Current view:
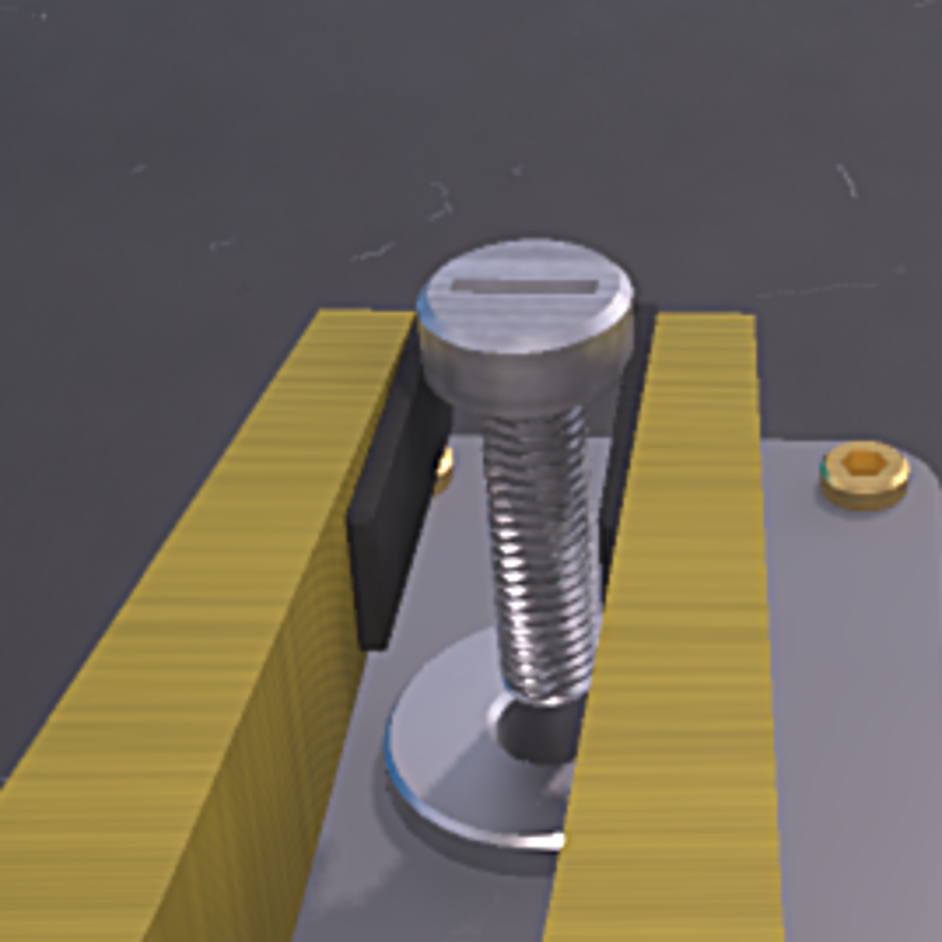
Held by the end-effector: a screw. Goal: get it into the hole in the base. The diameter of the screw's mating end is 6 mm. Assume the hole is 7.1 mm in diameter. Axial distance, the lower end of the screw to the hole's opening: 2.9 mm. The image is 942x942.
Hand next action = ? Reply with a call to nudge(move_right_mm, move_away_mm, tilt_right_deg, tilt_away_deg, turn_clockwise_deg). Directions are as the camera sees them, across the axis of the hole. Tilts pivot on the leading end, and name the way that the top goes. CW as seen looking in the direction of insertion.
nudge(0.1, -0.3, 0, 0, 0)

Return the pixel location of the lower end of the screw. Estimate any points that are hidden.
(551, 674)

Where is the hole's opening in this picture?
(555, 717)

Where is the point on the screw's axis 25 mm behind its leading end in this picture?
(525, 307)

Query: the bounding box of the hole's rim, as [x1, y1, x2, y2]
[495, 677, 615, 759]

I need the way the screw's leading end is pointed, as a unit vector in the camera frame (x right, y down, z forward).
[0.00, 0.90, 0.43]

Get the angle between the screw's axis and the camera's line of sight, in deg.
50 degrees

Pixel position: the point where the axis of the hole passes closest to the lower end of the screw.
(552, 678)

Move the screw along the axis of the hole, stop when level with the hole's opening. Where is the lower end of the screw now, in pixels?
(553, 713)

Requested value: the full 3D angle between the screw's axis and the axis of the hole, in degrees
0 degrees
